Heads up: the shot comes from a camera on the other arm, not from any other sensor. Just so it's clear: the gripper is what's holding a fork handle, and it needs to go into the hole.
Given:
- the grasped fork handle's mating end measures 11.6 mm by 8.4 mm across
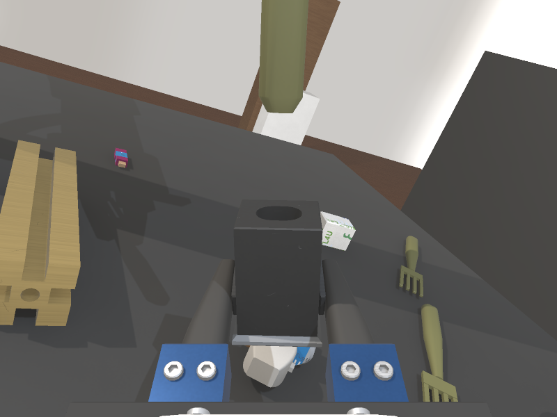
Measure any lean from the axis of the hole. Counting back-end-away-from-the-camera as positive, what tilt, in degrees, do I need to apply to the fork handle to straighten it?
-5.5 degrees
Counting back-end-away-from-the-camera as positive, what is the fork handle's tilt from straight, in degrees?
5.5 degrees
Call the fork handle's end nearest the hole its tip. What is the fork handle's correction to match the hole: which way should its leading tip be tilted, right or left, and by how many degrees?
Right, 2.2 degrees
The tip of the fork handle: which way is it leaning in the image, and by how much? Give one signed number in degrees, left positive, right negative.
2.2°
